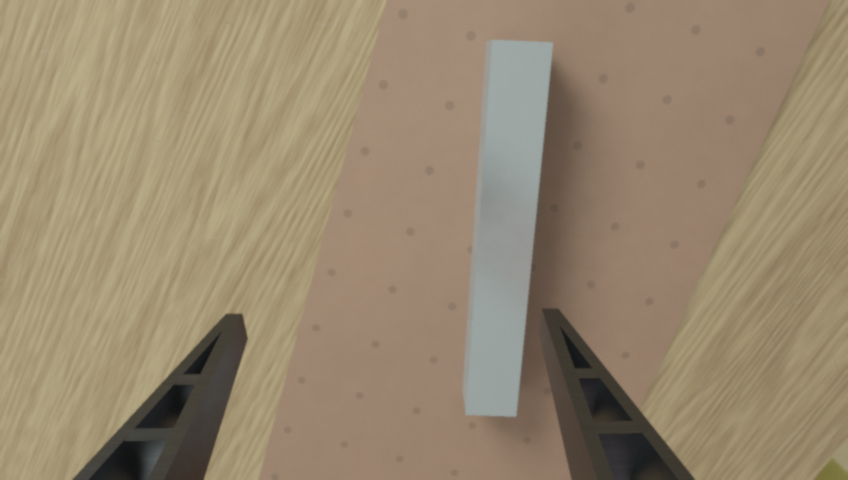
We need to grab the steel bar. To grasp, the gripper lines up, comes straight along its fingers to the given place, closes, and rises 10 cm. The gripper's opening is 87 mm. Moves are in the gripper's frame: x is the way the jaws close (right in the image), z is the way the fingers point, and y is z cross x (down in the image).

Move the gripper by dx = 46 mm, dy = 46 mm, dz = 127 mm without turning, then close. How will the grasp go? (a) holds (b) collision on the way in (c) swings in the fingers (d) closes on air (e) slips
a
